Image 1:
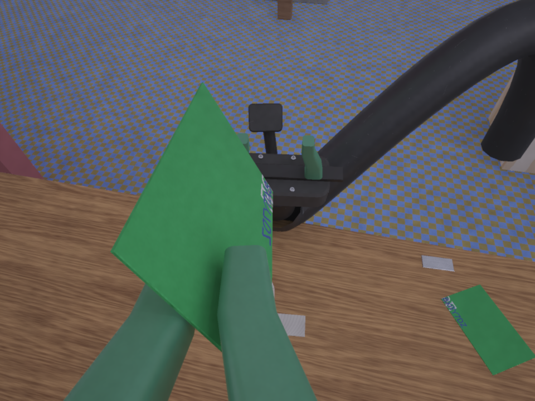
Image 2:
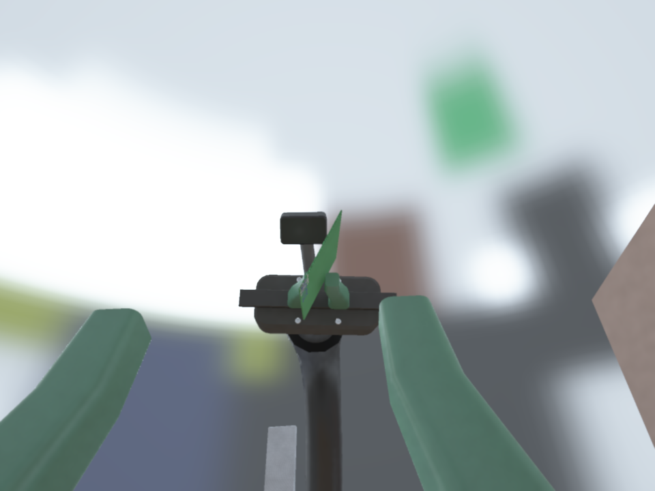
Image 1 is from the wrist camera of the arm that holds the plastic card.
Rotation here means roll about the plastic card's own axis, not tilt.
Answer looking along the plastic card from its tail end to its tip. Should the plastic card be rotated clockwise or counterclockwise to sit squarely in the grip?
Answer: Clockwise
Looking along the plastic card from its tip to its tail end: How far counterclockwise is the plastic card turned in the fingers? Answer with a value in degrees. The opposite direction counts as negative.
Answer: -26
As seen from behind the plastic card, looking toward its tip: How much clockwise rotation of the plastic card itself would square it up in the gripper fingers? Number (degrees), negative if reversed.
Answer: 26
